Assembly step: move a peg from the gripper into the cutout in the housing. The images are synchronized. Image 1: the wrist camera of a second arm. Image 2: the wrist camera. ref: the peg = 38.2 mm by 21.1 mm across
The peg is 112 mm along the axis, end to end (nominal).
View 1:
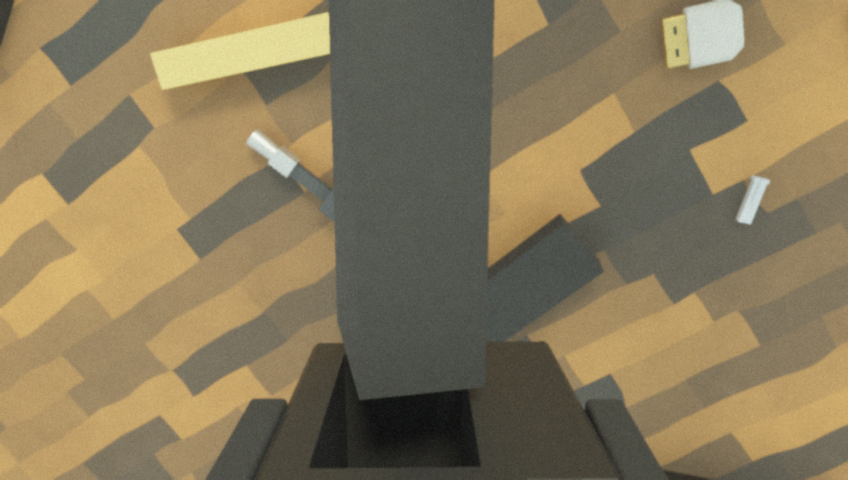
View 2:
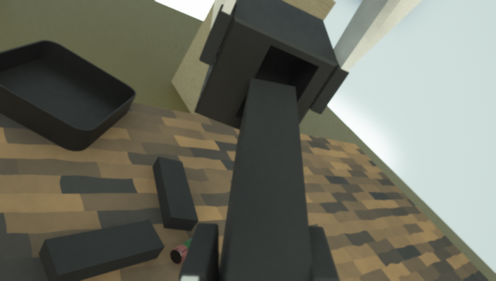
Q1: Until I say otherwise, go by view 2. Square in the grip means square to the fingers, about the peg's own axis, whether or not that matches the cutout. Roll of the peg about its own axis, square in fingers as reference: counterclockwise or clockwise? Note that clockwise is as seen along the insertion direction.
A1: clockwise
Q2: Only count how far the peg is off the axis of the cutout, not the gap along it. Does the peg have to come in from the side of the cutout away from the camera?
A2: Yes
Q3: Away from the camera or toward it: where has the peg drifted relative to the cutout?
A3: Away from it
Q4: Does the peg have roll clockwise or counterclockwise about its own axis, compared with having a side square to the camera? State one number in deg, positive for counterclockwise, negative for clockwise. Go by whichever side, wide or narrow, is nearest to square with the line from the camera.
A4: -10
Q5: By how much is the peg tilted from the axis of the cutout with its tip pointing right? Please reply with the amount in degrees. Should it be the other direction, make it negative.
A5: 1
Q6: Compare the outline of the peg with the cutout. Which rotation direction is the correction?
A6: Clockwise
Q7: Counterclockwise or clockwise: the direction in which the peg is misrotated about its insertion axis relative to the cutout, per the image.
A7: counterclockwise
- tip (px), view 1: x=401, y=349
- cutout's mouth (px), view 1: x=399, y=399
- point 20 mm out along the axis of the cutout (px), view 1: x=397, y=291
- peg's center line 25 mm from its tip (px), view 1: x=400, y=222
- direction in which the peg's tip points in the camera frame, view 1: [0.00, 0.98, 0.21]
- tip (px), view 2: x=264, y=116
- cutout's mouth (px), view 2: x=274, y=92
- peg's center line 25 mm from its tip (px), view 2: x=263, y=147
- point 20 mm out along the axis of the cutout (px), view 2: x=275, y=114
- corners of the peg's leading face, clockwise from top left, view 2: x=251, y=77, x=295, y=86, x=276, y=149, x=237, y=142
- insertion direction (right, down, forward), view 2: [0.05, -0.60, 0.80]
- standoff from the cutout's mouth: 5 mm
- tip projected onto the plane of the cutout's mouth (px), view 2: x=264, y=111
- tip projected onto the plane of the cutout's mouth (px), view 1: x=401, y=372
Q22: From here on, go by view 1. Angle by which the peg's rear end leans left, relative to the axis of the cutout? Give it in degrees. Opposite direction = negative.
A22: -1
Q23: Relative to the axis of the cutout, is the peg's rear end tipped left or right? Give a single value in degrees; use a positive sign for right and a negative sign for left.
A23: 1
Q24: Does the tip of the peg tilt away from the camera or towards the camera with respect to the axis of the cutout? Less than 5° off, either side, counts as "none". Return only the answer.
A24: none
